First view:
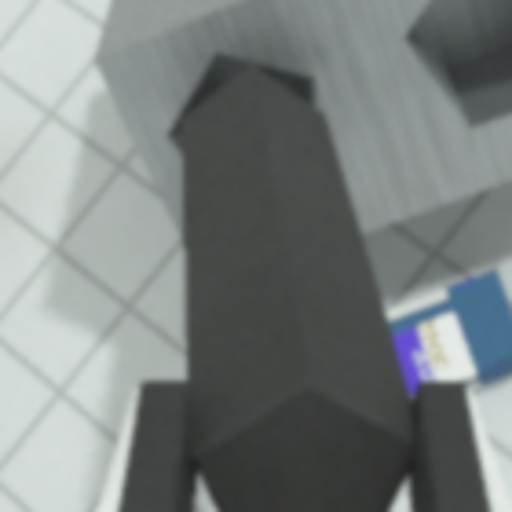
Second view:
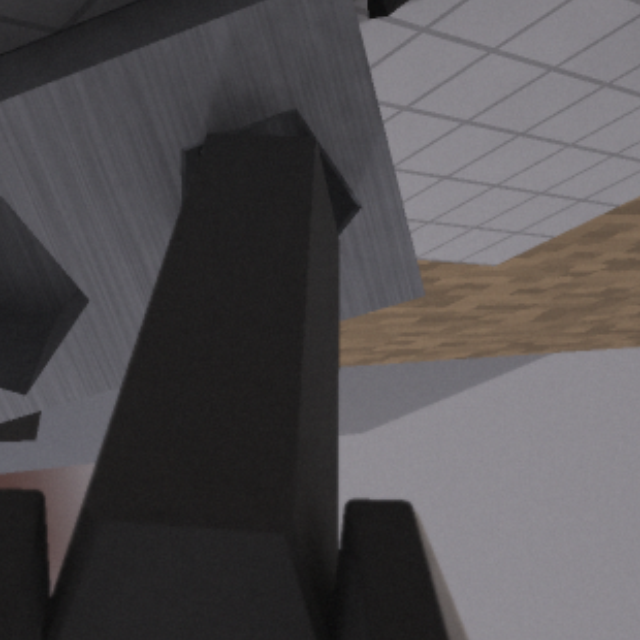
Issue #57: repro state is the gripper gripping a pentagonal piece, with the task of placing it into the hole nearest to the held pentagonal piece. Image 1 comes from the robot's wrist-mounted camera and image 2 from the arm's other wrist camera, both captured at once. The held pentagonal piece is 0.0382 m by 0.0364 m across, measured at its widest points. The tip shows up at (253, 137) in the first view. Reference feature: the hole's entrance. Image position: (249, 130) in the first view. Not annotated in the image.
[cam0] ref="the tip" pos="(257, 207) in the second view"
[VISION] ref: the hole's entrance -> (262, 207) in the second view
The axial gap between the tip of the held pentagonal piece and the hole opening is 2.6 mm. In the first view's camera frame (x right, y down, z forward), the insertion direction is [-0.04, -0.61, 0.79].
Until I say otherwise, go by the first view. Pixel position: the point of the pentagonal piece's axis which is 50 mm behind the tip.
(266, 218)

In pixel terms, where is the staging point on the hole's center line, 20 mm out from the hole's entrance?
(250, 161)

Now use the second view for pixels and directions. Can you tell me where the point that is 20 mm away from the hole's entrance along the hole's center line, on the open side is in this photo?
(261, 237)

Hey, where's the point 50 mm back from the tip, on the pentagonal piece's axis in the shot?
(241, 296)

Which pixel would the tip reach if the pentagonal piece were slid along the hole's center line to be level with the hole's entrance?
(257, 203)

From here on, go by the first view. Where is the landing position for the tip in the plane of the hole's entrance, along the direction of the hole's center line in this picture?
(253, 133)

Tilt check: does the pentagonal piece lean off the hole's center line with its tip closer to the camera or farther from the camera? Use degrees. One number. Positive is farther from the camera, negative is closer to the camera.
1.1

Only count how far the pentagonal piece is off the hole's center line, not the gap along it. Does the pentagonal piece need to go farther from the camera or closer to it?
Closer to the camera, by 1 mm.

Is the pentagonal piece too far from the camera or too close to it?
Too far from the camera, by 1 mm.

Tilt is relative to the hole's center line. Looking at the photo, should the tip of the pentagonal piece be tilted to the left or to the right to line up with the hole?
To the right.

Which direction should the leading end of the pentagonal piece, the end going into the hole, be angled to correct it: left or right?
right

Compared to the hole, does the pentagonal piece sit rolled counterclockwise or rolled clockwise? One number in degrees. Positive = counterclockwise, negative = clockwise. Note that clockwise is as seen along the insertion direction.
-20.8

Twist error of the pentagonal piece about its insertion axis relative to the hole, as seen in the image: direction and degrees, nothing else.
clockwise 20.8°

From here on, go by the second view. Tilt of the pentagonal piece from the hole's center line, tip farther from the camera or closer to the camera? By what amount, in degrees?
closer, 1.0°

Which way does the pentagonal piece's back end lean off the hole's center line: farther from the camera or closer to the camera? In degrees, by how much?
farther, 1.0°
